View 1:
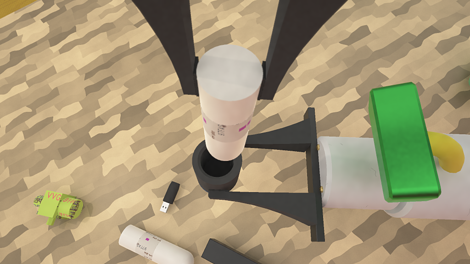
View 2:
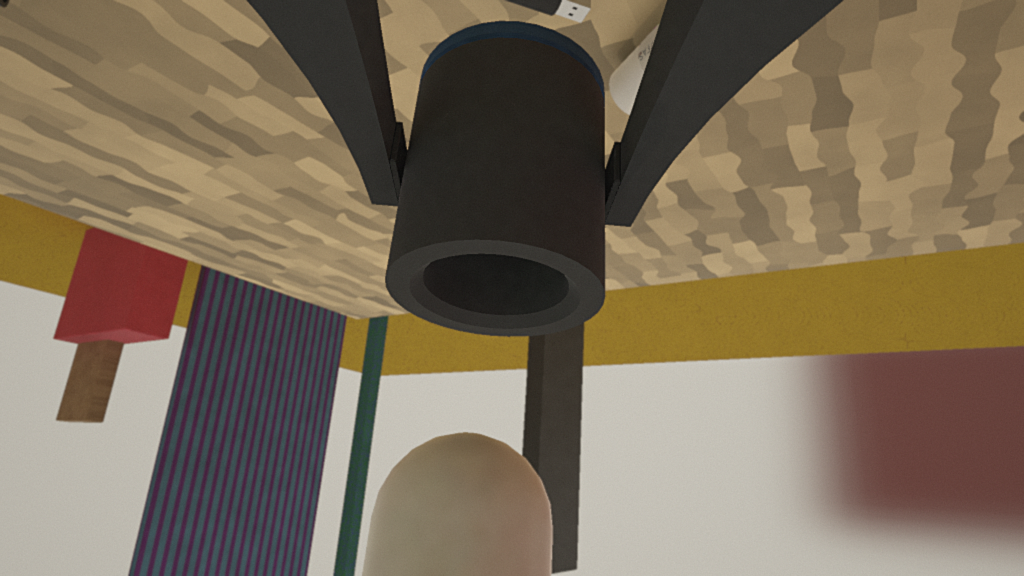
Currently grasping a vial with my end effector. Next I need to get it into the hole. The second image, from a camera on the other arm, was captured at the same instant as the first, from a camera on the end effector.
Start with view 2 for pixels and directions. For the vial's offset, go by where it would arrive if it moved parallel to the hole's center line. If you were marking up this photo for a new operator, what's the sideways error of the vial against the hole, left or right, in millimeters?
Left, 1.8 mm
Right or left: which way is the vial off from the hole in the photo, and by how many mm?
Left, 1.8 mm
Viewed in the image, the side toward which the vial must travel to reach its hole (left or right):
Right
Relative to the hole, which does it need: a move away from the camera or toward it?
away
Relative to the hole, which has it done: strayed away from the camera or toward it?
toward
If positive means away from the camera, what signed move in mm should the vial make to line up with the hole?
+5.3 mm
